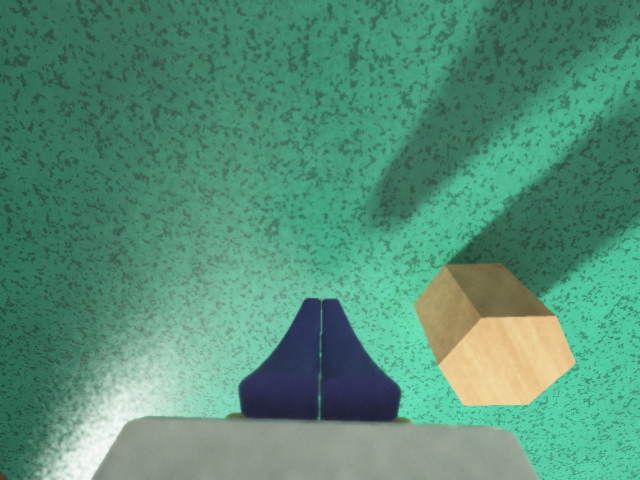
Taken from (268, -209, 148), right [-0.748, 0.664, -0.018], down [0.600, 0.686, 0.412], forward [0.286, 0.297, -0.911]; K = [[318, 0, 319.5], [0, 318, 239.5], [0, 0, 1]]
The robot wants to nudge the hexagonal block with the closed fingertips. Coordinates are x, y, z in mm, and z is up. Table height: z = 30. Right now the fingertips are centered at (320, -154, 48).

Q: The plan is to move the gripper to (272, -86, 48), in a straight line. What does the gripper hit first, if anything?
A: The hexagonal block
